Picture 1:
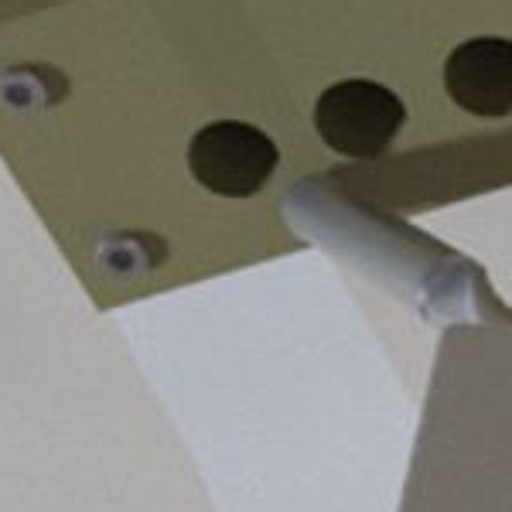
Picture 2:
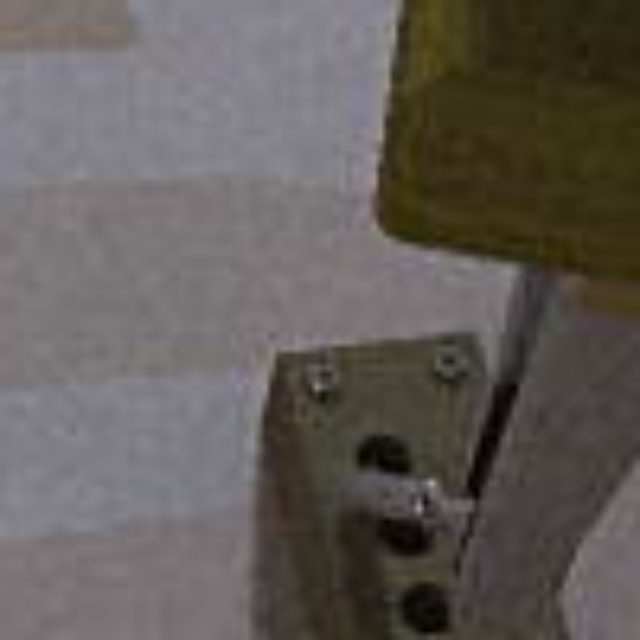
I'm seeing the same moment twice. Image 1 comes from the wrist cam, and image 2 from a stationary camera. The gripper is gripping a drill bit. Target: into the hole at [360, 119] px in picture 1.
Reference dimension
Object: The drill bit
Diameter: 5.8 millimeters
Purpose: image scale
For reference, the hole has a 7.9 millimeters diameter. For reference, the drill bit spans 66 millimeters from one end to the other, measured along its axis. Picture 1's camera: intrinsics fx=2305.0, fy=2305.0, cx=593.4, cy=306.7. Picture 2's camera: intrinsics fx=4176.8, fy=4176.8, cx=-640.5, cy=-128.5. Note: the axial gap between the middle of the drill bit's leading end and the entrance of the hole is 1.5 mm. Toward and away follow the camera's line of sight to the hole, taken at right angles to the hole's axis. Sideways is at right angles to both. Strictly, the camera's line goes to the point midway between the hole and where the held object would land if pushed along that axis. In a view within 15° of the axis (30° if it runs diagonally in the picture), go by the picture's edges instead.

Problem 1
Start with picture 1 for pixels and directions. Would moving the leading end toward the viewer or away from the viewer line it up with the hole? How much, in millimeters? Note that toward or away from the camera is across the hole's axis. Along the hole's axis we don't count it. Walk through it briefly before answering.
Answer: Picture 1: leading end at [313, 205], hole at [360, 119]
Picture 2: leading end at [355, 489], hole at [406, 532]
Let g be the gap along the axis, d the offset away from picture 1's camera, and s the offset to the right in picture 1
s ≈ -2.4 mm
In picture 1 it looks 7.8 mm out along the axis: 0.55 g + 0.84 d + 0.01 s = 7.8
In picture 2 it looks -8.2 mm across the axis (right is positive): -1.0 d - 0.09 s = -8.2
Solving: g = 1.4 mm, d = 8.4 mm
So: toward, 8.4 mm

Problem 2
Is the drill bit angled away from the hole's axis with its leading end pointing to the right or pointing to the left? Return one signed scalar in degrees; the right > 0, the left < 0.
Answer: -23

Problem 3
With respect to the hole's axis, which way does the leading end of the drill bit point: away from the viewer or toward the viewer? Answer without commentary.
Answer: away

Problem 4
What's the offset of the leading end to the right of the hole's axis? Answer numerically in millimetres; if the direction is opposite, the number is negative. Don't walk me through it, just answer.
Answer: -2.4
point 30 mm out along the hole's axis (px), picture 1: [318, 343]
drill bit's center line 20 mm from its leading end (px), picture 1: [404, 262]
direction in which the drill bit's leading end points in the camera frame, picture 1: [-0.45, -0.26, 0.85]
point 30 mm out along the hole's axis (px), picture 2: [438, 425]
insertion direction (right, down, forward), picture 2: [0.06, 0.60, 0.80]
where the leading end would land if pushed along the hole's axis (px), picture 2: [353, 494]
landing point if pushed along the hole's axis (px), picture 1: [315, 195]
